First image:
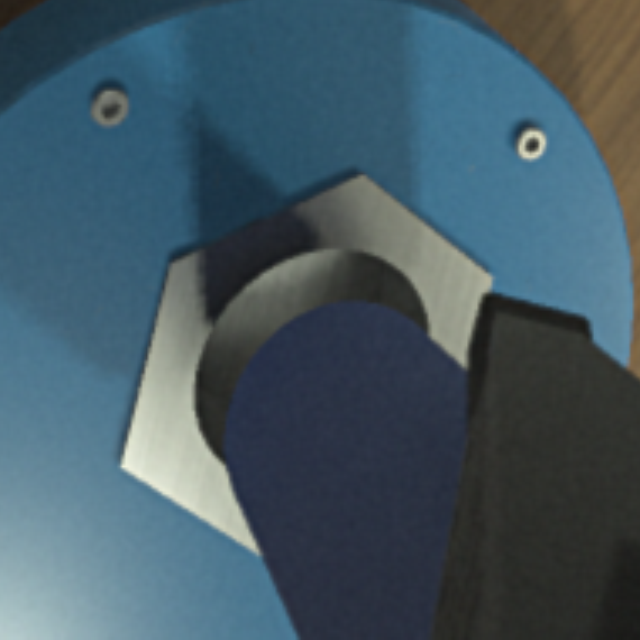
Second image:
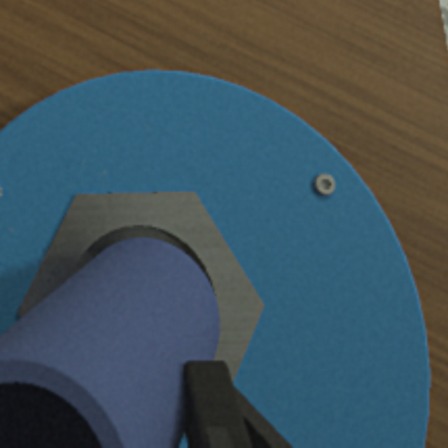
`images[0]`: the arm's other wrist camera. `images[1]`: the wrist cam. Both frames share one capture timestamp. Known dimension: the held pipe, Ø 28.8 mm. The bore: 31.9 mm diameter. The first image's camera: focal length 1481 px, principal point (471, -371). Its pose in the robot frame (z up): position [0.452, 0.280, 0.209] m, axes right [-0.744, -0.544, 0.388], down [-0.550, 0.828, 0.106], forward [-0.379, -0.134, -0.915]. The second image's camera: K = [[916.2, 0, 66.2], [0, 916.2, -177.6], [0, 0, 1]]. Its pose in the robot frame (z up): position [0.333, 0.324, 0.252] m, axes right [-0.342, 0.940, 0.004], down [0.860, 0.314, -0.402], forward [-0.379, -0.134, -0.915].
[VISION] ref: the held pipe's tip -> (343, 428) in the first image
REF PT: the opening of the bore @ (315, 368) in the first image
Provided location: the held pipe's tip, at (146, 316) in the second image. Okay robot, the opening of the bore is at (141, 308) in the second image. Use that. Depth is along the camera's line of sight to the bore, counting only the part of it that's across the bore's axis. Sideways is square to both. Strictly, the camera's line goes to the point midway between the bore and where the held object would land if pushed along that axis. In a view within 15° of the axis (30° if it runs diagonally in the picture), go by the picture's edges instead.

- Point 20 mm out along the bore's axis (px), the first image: (365, 464)
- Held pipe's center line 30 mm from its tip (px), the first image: (408, 518)
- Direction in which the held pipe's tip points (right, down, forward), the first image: [-0.31, 0.20, 0.93]
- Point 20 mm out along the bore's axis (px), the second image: (149, 316)
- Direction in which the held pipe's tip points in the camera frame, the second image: [0.27, 0.24, 0.93]
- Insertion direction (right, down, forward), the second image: [0.00, 0.40, 0.92]
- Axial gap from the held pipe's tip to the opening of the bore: 13.1 mm
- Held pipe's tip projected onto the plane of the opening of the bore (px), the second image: (141, 311)
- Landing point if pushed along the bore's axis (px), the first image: (311, 367)
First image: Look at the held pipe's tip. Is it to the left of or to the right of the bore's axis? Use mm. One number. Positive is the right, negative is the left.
-0.4
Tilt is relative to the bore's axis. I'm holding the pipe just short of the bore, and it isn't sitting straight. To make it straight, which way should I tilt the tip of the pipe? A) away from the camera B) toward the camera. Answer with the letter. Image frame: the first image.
B
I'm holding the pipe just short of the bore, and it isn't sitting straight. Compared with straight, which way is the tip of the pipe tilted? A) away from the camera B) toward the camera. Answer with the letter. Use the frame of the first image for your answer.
A
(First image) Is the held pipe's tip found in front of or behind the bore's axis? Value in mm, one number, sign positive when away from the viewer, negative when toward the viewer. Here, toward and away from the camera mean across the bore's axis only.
-0.4
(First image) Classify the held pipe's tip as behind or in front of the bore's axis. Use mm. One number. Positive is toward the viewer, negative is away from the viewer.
0.4
